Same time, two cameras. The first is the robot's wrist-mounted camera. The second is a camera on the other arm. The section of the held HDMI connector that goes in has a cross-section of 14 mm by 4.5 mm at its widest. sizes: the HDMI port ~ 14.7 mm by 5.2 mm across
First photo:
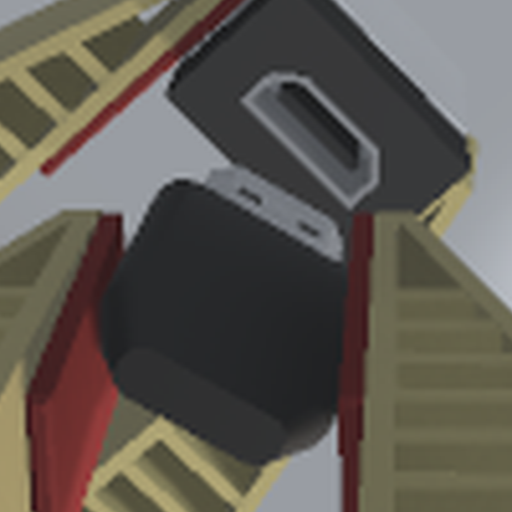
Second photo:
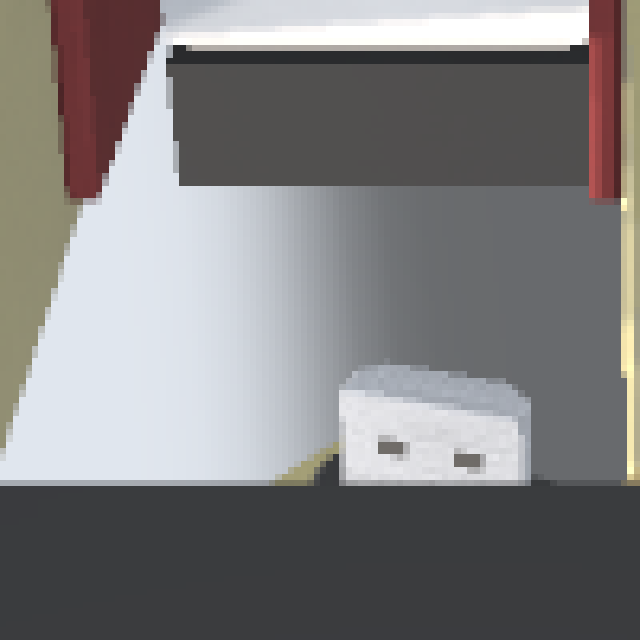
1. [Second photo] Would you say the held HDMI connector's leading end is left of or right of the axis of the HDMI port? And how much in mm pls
2.3 mm right
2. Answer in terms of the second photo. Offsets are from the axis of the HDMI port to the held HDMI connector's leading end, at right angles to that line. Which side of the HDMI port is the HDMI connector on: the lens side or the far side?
the lens side
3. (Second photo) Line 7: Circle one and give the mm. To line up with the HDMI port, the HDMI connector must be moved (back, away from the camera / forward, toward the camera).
Back, away from the camera, 1.8 mm
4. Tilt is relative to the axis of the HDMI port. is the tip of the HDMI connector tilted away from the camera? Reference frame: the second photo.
yes
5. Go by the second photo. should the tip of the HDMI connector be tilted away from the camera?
no
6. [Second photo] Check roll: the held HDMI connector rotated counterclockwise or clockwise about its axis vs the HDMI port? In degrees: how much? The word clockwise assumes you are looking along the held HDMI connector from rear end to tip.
16.2° counterclockwise
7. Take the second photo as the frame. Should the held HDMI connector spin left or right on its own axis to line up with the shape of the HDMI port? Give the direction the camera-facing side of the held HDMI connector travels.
Right
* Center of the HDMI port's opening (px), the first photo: [318, 134]
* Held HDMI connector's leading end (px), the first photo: [275, 210]
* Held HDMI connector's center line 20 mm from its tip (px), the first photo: [235, 316]
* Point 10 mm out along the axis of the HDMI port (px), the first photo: [314, 166]
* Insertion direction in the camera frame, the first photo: [-0.01, -0.35, 0.94]
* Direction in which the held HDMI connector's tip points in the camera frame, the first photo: [0.10, -0.44, 0.89]
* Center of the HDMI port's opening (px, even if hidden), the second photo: [394, 106]
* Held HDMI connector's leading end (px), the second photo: [439, 387]
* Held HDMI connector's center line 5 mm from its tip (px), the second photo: [440, 444]
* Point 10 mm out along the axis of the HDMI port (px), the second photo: [399, 219]
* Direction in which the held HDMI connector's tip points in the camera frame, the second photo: [0.00, -0.94, -0.34]
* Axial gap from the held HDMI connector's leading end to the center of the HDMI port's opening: 24.4 mm
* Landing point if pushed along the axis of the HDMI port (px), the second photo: [428, 120]
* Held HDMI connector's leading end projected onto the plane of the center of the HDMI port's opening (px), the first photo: [290, 127]
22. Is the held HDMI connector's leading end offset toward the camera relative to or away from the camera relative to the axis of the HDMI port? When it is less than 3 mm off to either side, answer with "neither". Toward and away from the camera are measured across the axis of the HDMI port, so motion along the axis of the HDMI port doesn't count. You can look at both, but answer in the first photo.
neither
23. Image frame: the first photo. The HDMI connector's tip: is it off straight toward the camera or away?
Toward, by 6.4°.
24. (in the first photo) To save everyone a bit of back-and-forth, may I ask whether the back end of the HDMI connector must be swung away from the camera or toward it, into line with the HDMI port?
Toward
